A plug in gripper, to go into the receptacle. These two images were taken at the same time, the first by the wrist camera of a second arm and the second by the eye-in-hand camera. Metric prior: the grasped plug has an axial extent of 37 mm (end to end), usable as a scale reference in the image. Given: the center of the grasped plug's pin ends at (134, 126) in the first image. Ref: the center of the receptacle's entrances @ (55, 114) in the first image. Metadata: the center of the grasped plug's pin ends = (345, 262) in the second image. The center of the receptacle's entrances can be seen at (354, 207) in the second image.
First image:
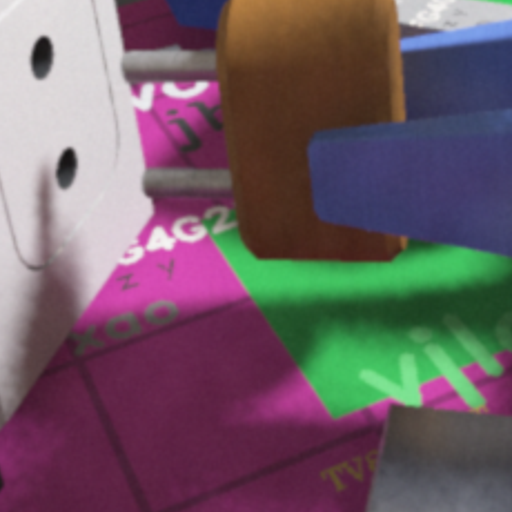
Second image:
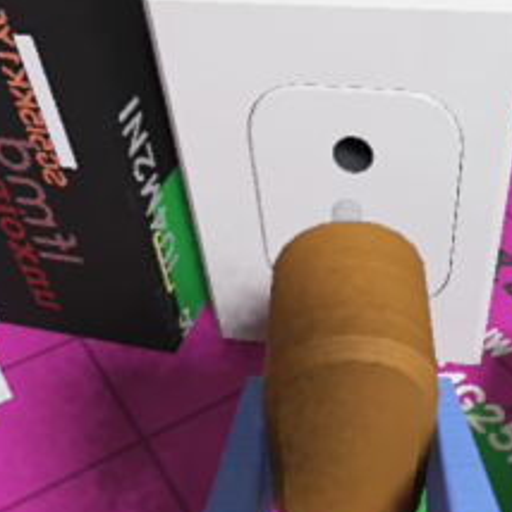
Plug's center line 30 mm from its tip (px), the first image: (345, 126)
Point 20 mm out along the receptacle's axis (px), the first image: (180, 129)
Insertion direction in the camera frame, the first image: [-0.92, -0.08, 0.38]
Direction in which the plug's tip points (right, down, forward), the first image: [-0.97, 0.02, 0.22]
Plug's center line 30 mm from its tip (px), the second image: (348, 418)
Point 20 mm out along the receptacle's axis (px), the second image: (330, 290)
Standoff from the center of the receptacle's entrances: 12.3 mm
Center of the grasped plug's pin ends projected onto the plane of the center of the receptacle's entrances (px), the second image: (359, 213)
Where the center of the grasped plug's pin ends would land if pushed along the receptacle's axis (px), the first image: (58, 117)
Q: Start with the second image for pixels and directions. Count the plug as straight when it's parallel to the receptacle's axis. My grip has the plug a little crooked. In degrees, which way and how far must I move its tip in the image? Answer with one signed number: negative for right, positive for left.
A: -11°
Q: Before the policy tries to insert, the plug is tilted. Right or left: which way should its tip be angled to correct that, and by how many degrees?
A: Right, 11 degrees
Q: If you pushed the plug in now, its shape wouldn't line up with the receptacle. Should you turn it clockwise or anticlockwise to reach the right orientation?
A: Turn it anticlockwise.
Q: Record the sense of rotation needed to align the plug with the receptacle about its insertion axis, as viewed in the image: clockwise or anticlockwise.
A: anticlockwise
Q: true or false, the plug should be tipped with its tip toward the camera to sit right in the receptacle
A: true
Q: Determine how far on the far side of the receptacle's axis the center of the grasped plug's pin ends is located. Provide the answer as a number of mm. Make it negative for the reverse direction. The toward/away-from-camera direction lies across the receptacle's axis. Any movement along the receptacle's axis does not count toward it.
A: 0.8
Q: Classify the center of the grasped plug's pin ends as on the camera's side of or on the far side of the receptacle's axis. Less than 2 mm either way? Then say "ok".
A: ok
